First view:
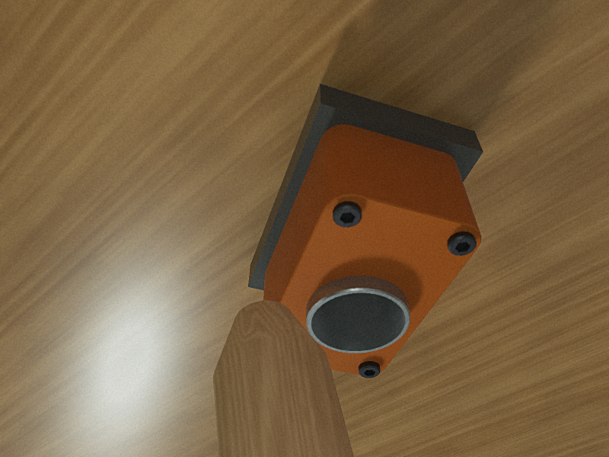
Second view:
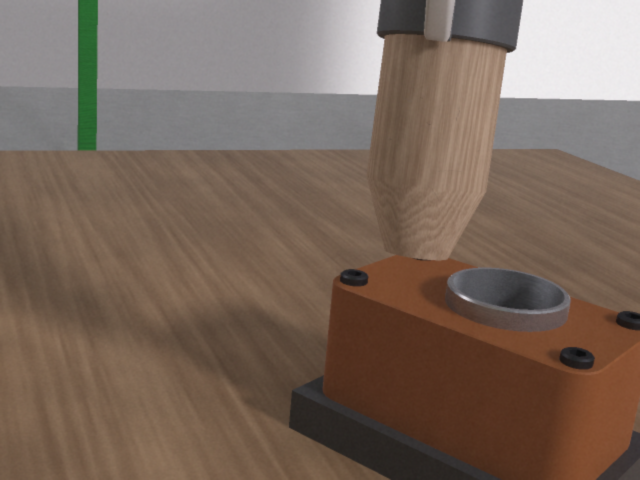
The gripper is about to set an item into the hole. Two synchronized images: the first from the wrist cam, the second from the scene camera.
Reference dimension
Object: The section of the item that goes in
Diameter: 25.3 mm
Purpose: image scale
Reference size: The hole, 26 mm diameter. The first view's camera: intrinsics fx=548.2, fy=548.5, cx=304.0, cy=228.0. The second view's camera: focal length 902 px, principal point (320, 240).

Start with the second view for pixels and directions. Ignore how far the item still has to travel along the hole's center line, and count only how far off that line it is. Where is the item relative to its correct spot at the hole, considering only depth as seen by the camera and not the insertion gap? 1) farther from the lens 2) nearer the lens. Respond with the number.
2

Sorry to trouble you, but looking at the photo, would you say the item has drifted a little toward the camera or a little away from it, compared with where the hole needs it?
toward

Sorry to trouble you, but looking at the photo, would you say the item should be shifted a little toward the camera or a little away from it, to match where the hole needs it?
away

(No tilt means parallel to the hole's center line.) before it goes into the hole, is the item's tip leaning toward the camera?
yes

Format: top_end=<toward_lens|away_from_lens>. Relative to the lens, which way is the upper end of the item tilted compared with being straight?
top_end=away_from_lens

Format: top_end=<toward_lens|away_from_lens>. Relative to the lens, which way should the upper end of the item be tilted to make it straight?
top_end=toward_lens

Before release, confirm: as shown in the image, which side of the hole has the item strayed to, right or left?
Left
